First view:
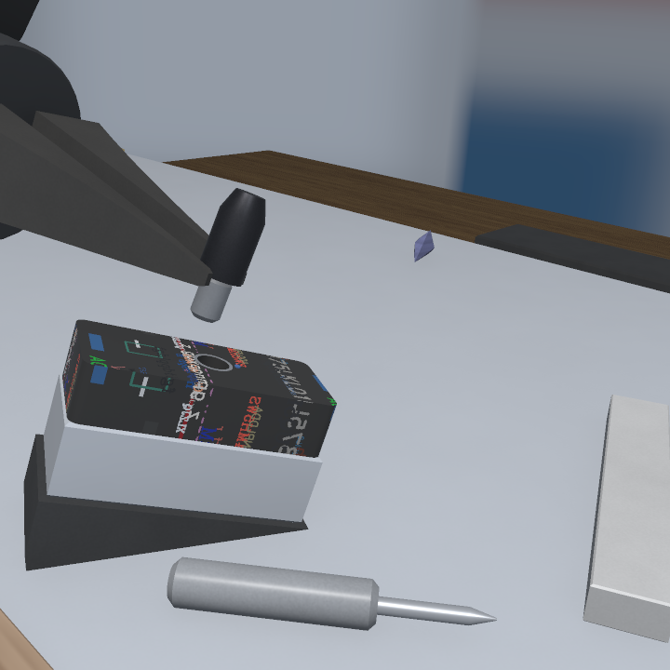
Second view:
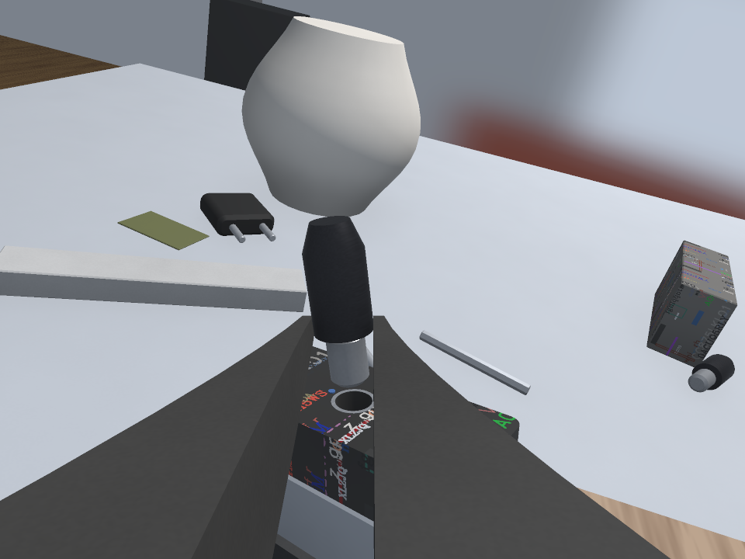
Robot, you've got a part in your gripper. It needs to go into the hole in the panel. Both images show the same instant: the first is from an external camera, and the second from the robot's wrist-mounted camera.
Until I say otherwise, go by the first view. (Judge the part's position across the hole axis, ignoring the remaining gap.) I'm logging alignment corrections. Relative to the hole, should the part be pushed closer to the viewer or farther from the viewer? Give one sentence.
It should be pushed closer to the viewer.
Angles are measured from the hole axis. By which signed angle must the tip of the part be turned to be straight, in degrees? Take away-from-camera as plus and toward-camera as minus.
+4.5°
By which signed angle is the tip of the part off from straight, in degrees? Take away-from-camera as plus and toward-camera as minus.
-4.5°
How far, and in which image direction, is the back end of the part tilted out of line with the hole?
4.1° to the right
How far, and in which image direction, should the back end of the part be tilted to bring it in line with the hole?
4.1° to the left
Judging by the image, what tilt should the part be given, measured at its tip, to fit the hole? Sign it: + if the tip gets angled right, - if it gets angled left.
4.1°
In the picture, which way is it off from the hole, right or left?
left
